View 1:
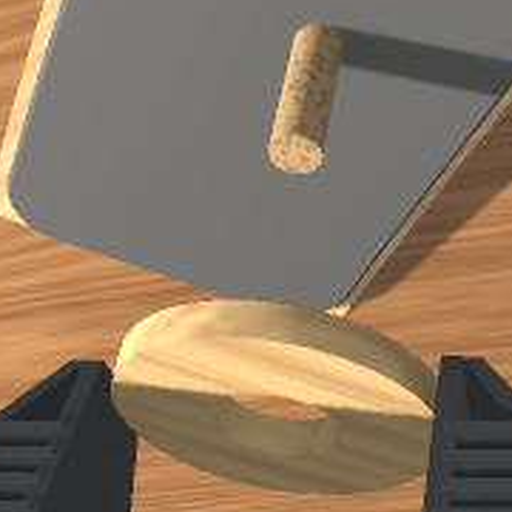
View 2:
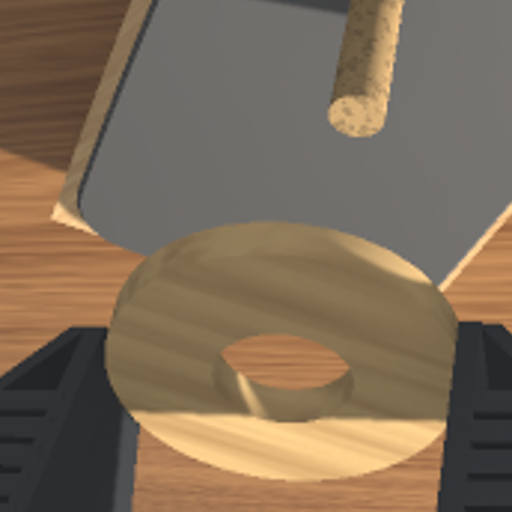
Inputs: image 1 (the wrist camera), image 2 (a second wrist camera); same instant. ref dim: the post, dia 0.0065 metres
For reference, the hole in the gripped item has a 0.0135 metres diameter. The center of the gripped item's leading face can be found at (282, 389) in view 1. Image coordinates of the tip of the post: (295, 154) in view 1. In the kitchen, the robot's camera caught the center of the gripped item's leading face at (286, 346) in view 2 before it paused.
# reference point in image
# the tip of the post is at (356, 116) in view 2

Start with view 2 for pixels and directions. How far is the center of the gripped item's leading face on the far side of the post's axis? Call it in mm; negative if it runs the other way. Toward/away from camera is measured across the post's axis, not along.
-0.4

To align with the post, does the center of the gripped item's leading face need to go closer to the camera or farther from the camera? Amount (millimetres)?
farther, 0.4 mm

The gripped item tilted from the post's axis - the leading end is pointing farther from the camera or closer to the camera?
farther

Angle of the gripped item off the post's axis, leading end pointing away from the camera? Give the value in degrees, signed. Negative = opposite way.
5.6
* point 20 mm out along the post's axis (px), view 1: (269, 285)
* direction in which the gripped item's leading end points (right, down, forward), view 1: [0.08, -0.88, 0.47]
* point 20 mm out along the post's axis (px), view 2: (334, 253)
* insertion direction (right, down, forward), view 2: [0.02, -0.83, 0.56]
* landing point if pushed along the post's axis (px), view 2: (329, 109)
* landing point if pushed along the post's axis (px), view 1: (321, 160)

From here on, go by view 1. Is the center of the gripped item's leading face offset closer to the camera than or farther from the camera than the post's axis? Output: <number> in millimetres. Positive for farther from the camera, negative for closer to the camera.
0.3
